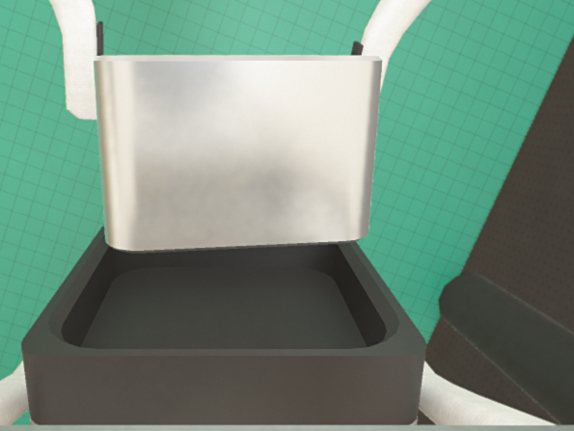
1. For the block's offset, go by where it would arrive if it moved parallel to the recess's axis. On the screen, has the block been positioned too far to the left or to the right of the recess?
It has been positioned too far to the right.
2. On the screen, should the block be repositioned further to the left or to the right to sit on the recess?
It should be repositioned further to the left.
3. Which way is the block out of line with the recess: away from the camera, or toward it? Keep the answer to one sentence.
It is out of line away from the camera.
